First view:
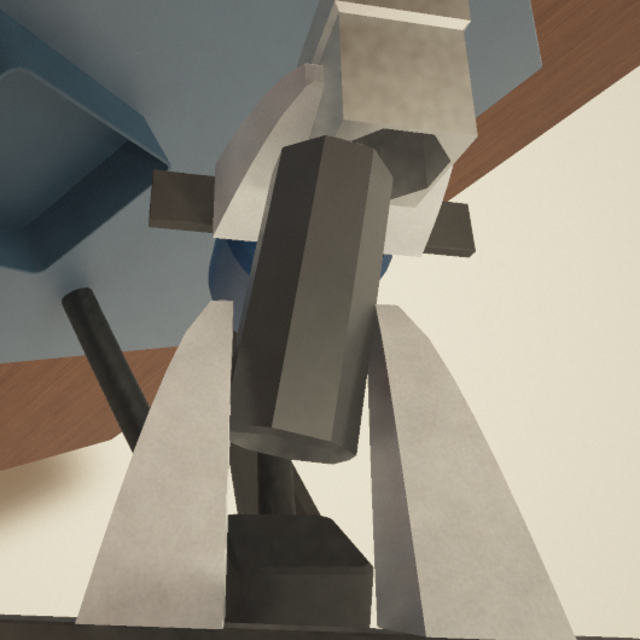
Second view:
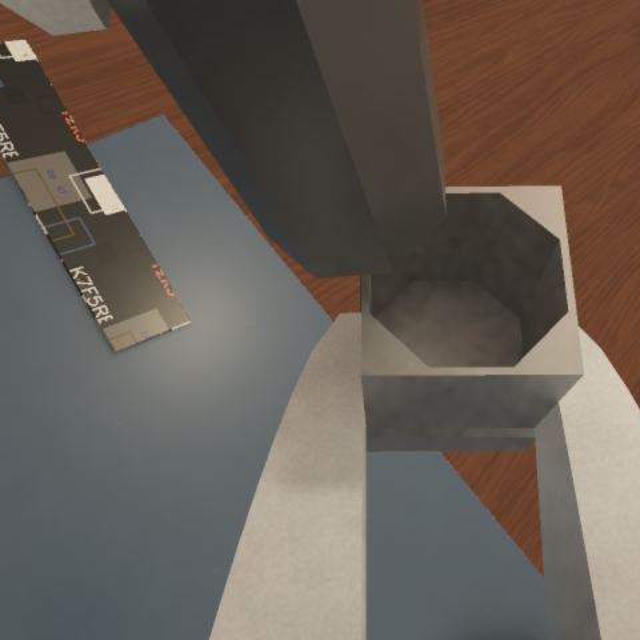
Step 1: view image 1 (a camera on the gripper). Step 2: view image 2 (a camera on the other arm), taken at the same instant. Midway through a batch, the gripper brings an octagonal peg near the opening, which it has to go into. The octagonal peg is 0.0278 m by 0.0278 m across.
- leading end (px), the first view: [331, 171]
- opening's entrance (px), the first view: [383, 168]
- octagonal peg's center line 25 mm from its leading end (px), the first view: [315, 260]
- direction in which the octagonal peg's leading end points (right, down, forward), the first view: [0.21, -0.92, 0.33]
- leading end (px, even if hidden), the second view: [356, 199]
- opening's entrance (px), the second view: [466, 275]
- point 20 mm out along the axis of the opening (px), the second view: [484, 206]
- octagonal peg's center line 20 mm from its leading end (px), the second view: [322, 110]
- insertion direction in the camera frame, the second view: [0.02, 0.34, 0.94]
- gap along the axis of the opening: 9 mm
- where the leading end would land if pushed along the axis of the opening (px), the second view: [358, 230]
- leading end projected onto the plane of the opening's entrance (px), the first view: [330, 141]
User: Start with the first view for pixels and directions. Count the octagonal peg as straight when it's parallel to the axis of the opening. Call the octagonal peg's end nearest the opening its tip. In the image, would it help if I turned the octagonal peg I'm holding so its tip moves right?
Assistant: No
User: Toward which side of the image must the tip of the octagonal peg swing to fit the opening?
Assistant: Left
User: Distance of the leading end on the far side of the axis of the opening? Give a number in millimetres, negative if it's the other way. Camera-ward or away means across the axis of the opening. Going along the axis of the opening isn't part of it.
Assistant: -15
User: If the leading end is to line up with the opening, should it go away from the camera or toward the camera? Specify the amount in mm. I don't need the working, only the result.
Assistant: 15 mm away
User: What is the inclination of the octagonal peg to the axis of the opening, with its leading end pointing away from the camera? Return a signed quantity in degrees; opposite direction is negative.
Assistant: +3.3
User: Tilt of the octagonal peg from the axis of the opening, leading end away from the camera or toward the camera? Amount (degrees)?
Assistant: 3.3° away
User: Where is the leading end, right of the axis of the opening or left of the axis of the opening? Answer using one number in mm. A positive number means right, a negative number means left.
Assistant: -13
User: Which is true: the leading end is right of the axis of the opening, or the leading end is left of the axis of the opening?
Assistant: left
